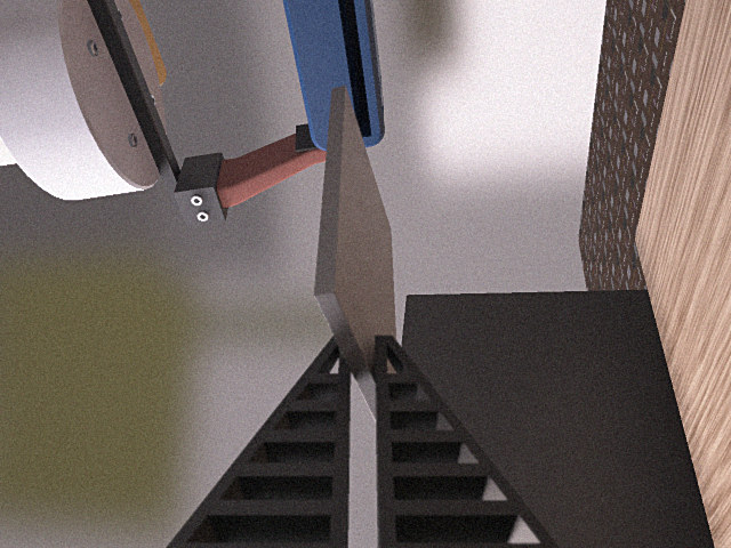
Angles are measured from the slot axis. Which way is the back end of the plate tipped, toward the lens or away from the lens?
Away from the lens
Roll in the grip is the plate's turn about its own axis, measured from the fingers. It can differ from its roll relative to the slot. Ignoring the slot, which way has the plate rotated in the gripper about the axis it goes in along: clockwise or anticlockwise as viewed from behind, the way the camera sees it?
anticlockwise
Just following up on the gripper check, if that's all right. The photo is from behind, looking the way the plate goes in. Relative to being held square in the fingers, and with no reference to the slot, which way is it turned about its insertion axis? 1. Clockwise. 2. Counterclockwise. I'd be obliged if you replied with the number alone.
2
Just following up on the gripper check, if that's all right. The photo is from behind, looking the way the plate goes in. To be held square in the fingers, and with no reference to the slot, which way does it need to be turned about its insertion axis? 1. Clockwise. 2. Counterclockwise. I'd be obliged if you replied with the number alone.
1
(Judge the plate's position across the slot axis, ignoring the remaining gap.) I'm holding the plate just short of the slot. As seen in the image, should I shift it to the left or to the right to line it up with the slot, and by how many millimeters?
To the left, 3.7 mm
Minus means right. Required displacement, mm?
3.7 mm
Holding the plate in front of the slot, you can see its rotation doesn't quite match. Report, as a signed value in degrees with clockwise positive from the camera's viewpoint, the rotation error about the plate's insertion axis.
-8 degrees
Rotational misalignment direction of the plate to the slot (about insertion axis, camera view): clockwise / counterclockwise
counterclockwise
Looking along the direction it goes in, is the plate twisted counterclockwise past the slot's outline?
Yes.
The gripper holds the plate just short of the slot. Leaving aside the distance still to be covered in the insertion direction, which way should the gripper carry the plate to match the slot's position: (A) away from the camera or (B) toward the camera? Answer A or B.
B
